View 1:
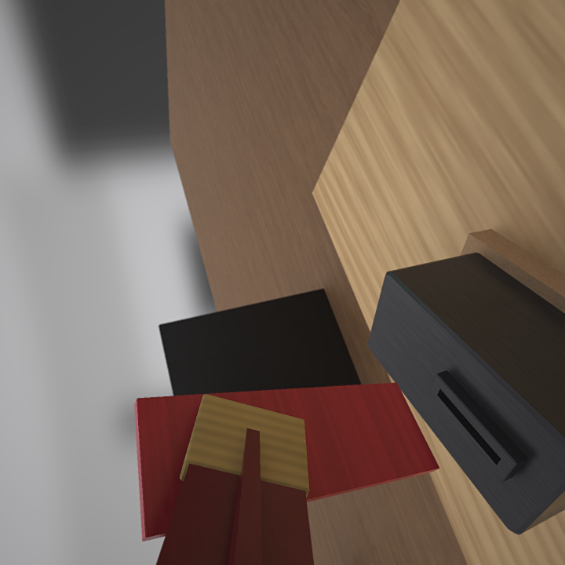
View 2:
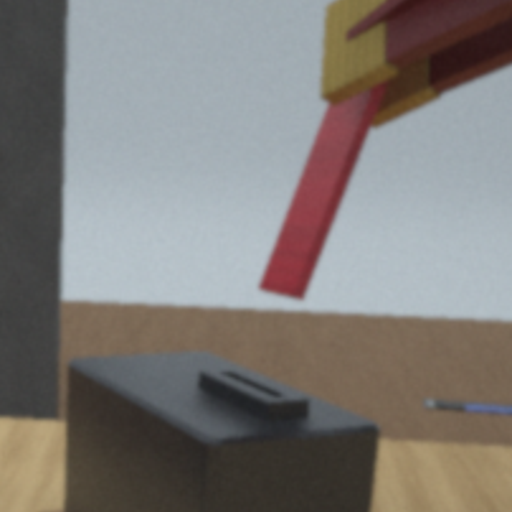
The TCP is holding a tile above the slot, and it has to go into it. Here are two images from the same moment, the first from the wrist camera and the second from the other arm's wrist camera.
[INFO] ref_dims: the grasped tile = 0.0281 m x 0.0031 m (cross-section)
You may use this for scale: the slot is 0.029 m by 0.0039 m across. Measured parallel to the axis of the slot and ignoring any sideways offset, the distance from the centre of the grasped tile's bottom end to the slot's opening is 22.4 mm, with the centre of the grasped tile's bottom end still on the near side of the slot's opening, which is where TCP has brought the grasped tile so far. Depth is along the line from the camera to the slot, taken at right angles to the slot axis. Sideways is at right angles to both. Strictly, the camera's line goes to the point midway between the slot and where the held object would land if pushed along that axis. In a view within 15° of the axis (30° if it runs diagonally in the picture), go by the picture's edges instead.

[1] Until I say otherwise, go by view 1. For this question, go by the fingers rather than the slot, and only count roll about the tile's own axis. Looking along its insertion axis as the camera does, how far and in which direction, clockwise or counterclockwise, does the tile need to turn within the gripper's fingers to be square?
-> It needs to turn 20° counterclockwise in the fingers.
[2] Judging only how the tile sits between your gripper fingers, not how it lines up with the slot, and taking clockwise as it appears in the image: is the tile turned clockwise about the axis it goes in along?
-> Yes
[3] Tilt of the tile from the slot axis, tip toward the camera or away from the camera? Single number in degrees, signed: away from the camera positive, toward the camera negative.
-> 18
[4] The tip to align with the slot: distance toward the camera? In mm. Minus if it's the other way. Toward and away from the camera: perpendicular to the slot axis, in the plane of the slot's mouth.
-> -6.1
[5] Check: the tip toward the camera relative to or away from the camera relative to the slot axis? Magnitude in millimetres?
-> toward, 6.1 mm
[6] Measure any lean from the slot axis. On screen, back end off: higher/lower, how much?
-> Higher, 8°
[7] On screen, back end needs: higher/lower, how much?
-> Lower, 8°
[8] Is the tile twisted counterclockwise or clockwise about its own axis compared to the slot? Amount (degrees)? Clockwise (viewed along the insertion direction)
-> clockwise, 14°
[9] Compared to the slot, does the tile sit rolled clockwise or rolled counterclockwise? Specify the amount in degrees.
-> clockwise, 14°
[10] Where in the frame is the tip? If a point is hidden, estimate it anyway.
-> [414, 424]
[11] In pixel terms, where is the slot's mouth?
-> [466, 424]
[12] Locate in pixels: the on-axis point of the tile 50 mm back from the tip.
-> [281, 443]
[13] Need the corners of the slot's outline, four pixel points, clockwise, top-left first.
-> [440, 388], [501, 459], [496, 465], [437, 395]
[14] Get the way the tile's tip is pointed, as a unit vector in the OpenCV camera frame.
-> [0.85, 0.09, 0.51]
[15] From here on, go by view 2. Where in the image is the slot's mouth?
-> [251, 383]
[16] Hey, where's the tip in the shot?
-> [279, 294]
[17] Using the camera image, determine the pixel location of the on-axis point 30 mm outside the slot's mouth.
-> [260, 266]
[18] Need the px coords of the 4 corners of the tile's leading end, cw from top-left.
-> [257, 288], [292, 296], [303, 300], [267, 292]
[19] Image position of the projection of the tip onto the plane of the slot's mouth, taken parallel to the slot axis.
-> [272, 379]
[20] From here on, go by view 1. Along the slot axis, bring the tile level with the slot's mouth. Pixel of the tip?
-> [468, 404]
